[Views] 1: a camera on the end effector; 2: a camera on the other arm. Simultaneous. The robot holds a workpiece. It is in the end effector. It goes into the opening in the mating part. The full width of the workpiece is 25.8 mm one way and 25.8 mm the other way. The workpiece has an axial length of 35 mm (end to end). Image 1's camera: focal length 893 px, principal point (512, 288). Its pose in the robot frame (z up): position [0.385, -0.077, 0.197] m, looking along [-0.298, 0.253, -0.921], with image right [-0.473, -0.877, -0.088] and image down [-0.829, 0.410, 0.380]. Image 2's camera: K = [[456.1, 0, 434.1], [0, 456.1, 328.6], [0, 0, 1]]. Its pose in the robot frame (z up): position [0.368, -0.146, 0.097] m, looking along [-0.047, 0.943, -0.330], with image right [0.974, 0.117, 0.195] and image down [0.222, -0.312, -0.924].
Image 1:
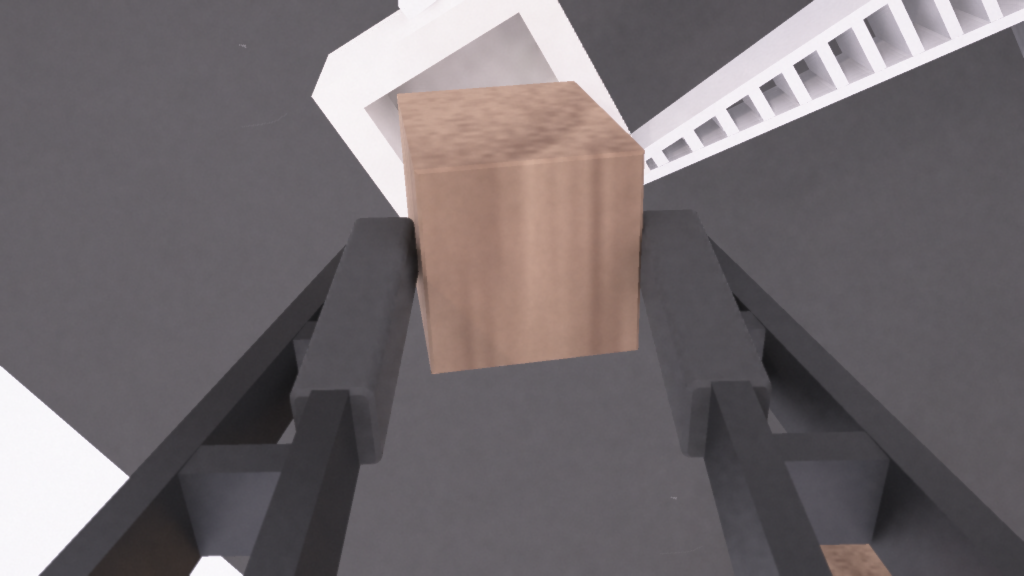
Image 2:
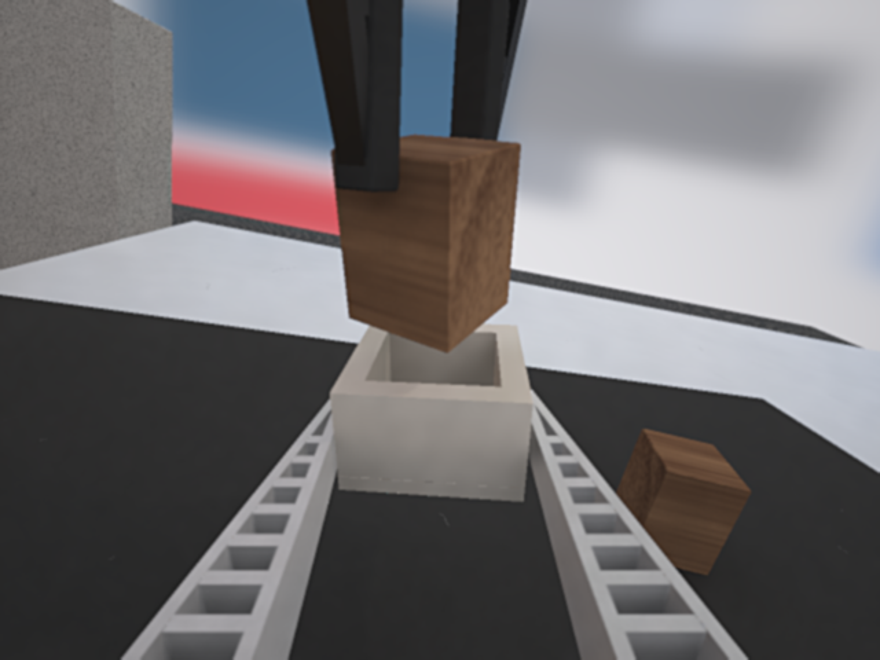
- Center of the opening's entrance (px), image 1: (487, 135)
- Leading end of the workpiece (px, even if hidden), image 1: (490, 171)
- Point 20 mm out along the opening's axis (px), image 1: (493, 185)
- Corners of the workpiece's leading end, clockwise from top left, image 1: (399, 95), (570, 83), (571, 240), (414, 255)
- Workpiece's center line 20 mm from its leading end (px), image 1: (512, 220)
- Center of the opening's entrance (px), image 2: (437, 353)
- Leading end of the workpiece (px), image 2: (430, 311)
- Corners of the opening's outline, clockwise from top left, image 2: (389, 328), (496, 332), (501, 387), (364, 380)
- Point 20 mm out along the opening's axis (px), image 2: (438, 269)
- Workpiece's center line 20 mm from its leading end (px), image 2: (429, 225)
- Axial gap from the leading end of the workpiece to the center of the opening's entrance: 9.9 mm
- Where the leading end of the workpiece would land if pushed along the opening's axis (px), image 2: (430, 351)
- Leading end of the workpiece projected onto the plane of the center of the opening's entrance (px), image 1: (487, 148)
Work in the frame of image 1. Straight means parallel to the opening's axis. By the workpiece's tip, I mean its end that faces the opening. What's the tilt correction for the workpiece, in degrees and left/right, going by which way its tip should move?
6.1° right
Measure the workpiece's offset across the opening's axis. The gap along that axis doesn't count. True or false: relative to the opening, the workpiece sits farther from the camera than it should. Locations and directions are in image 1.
True
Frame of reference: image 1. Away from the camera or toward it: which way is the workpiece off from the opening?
away
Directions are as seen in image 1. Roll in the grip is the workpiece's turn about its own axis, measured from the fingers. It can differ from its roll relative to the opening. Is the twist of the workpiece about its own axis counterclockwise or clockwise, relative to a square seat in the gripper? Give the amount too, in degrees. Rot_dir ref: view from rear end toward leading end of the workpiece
0.3 deg counterclockwise
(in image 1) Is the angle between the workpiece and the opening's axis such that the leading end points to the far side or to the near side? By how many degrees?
3.1 deg to the far side
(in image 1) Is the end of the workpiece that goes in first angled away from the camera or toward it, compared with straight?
away
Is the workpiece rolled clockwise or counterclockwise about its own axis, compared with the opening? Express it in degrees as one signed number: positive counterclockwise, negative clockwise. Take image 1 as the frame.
-29.0
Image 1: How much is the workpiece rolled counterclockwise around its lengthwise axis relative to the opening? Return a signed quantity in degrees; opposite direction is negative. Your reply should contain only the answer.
-29.0
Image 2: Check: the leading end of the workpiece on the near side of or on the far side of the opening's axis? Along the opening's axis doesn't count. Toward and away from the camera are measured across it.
Far side
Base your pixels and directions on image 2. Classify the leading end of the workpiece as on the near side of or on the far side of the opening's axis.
Far side
